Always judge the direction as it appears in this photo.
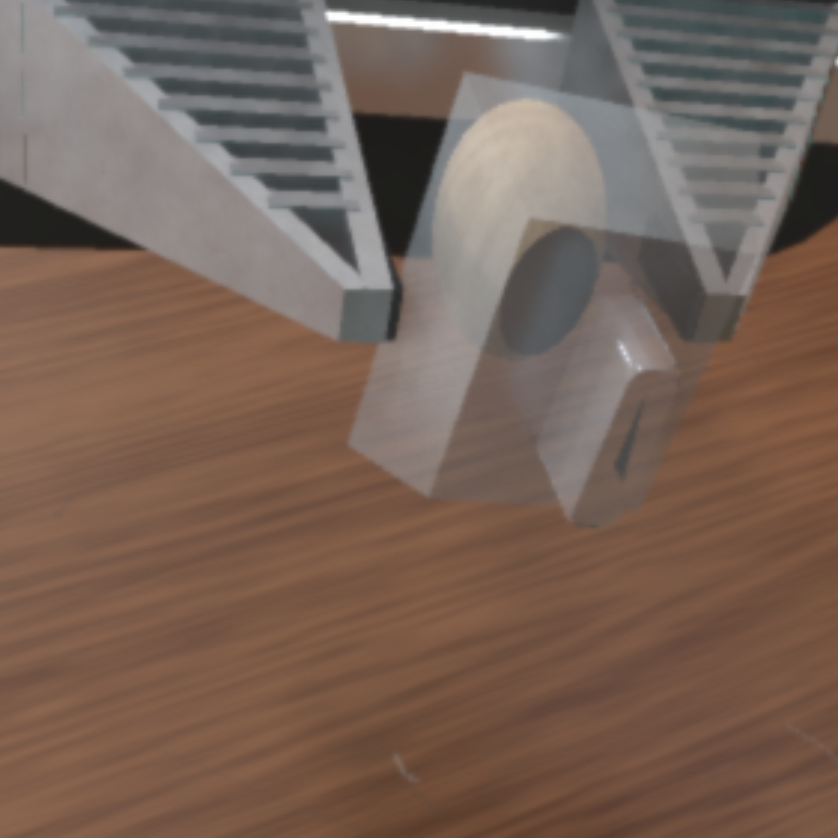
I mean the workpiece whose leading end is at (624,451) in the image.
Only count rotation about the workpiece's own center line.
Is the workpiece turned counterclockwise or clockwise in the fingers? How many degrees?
7.7° clockwise

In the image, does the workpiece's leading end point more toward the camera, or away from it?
toward
